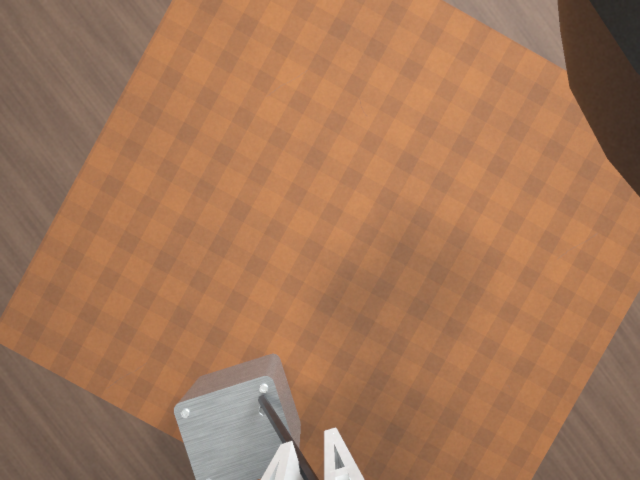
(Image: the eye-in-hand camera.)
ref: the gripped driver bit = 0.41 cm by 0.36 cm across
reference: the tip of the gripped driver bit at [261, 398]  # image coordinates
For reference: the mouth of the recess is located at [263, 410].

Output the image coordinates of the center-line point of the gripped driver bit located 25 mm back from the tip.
[279, 427]
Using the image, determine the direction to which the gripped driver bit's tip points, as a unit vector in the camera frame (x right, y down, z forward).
[-0.42, -0.07, 0.91]
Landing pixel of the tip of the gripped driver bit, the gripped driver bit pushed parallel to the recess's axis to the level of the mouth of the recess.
[262, 395]
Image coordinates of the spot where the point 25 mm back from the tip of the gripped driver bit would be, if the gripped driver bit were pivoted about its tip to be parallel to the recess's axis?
[252, 426]
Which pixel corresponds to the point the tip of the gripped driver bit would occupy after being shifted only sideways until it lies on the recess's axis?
[262, 413]
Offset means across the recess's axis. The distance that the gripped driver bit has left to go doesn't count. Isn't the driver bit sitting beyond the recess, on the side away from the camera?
No
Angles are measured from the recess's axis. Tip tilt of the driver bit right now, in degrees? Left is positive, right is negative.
+24°
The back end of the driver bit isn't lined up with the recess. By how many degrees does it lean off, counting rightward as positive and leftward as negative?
+24°
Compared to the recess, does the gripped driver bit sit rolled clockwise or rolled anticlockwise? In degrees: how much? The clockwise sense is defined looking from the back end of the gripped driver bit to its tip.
Unclear from this view: probably between 10 degrees clockwise and 18 degrees anticlockwise. A closer look or another angle would help.
